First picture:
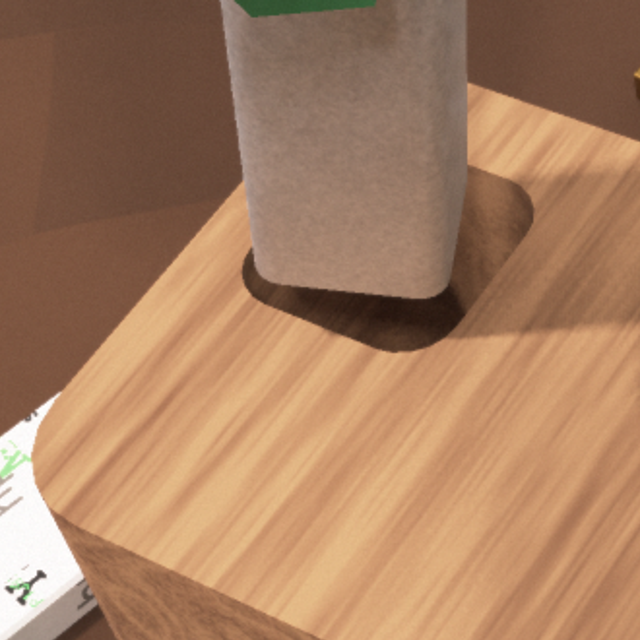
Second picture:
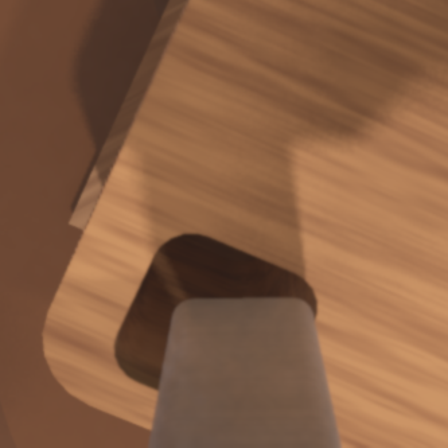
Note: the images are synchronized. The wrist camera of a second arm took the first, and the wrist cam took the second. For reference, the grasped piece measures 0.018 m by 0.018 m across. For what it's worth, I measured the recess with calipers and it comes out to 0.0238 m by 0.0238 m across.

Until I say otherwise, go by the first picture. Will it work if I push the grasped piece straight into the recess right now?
No. Swing the grasped piece's back end 8° to the left and 4° away from the viewer, pivoting on its tip. Roll it 25° clockwise, as seen from its back end. Shift the grasped piece 3.5 mm away from the viewer. Then push it straight in.
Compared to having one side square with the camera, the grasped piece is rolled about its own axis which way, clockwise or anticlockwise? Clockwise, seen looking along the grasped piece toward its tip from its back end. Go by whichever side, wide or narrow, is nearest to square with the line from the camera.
clockwise
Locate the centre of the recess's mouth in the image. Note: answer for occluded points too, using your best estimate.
[388, 240]
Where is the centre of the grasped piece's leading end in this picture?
[363, 218]
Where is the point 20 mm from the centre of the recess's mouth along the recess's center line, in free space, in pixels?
[347, 88]
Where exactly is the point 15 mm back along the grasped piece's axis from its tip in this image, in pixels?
[355, 103]
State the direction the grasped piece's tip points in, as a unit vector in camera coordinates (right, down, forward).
[-0.05, 0.54, 0.84]
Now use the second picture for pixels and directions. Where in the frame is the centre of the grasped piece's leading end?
[243, 368]
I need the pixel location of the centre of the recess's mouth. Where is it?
[215, 328]
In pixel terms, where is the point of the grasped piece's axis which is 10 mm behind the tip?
[243, 417]
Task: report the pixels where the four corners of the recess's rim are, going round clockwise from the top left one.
[170, 220], [331, 288], [258, 431], [100, 367]
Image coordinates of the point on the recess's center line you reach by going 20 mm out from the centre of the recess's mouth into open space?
[207, 446]
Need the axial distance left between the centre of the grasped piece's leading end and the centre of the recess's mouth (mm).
7.3
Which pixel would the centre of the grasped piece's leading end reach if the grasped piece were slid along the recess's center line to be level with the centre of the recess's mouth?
[243, 331]
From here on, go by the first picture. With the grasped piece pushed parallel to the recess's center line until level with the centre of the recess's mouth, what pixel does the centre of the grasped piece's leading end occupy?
[377, 270]
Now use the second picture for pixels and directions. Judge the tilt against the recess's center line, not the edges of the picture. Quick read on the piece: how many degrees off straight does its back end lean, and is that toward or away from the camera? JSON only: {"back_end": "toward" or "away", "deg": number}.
{"back_end": "toward", "deg": 9}
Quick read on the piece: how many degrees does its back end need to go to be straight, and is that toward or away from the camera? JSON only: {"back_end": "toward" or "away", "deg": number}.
{"back_end": "away", "deg": 9}
